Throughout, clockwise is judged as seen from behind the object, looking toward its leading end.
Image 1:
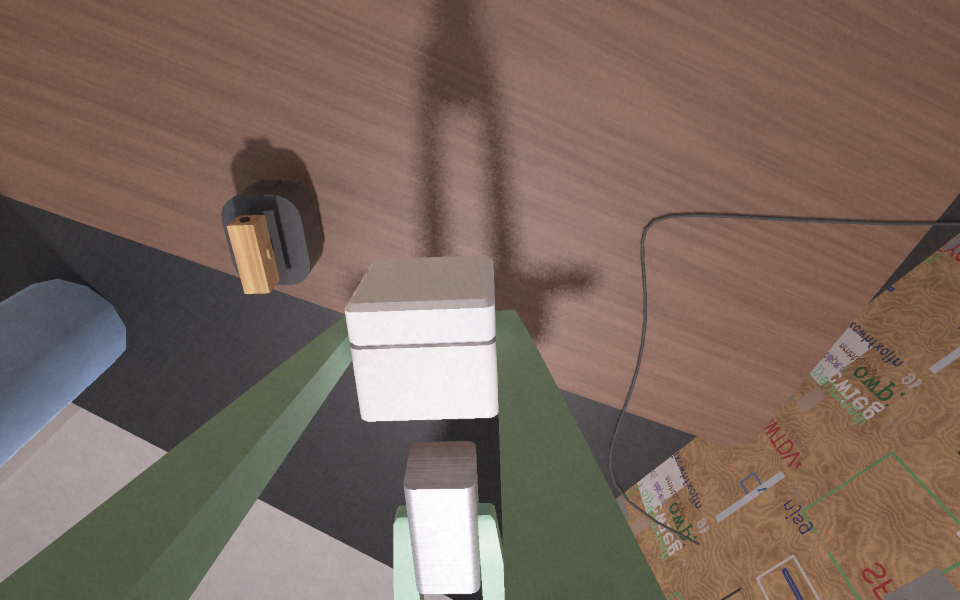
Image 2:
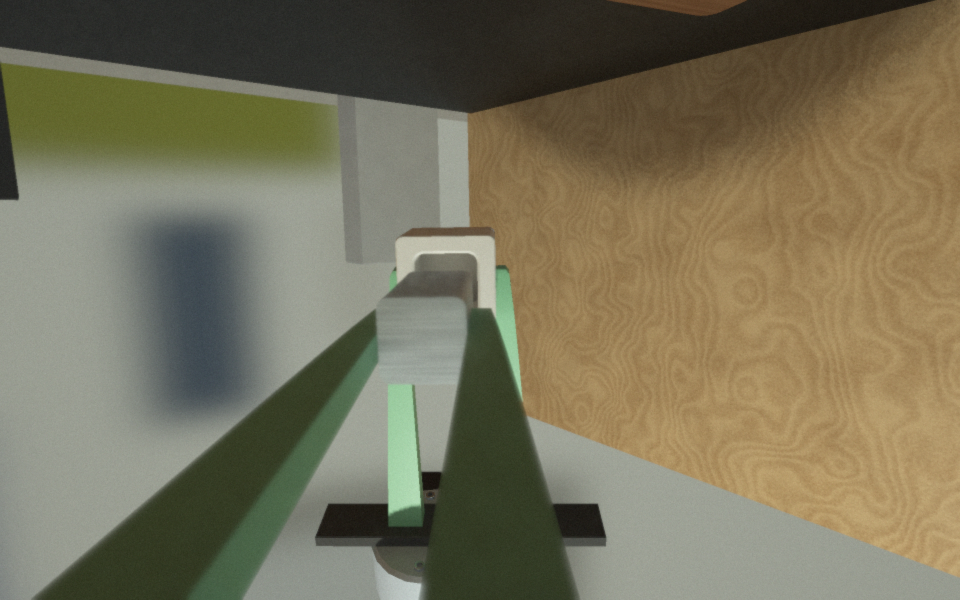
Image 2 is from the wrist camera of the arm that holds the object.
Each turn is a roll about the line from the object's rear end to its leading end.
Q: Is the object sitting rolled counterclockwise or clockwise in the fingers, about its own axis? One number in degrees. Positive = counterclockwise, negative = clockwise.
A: 0.0
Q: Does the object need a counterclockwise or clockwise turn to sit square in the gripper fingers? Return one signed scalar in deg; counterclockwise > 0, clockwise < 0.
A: 0.0
